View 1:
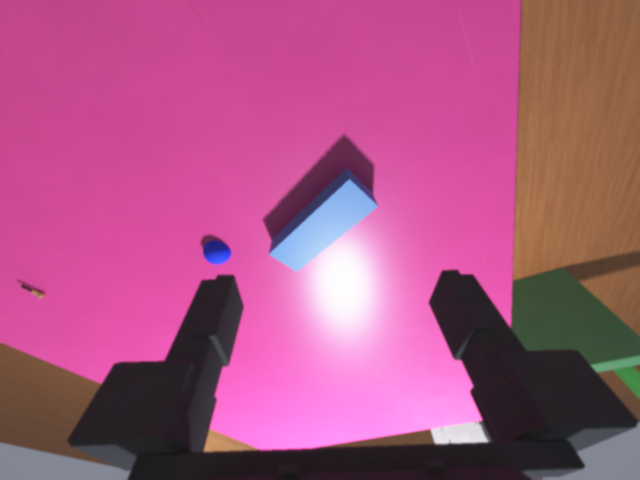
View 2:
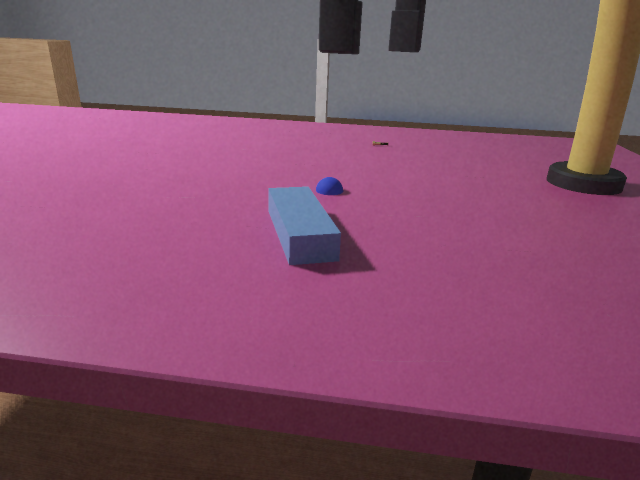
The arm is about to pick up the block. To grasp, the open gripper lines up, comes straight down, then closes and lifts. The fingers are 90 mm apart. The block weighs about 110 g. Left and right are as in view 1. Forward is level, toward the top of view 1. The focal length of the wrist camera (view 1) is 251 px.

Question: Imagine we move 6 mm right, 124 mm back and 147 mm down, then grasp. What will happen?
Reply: A finger hits the block on the way in.
